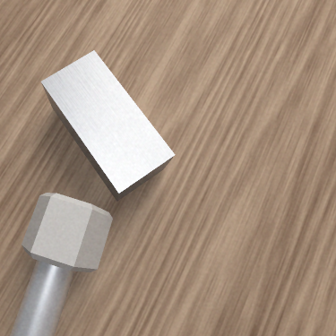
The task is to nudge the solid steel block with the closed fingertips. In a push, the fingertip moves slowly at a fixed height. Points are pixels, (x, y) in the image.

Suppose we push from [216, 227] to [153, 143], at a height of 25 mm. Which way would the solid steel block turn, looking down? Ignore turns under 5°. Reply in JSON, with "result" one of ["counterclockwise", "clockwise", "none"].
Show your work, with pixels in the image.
In the image, it goes mostly up.
The center of mass is at [106, 128].
The push's line passes right of the center of mass.
Pushing up, right of the center of mass, turns it counterclockwise.
Answer: {"result": "counterclockwise"}
